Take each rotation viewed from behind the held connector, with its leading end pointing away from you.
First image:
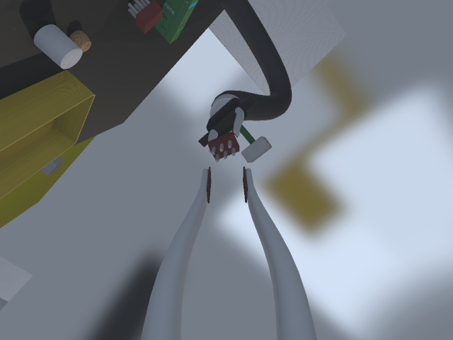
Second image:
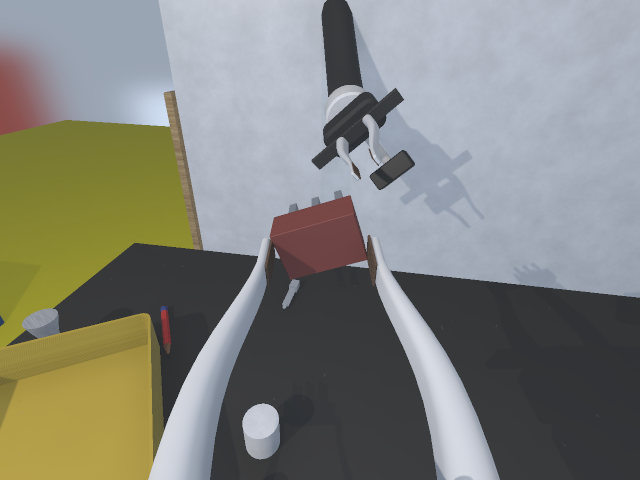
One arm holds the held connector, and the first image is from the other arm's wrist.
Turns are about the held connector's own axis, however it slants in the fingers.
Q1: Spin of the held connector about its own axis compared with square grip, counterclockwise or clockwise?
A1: Counterclockwise

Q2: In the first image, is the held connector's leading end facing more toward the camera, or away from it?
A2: Toward

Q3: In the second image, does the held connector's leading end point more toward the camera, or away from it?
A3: Away

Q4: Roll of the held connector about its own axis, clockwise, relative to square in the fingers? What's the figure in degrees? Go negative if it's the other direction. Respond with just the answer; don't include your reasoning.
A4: -17.3
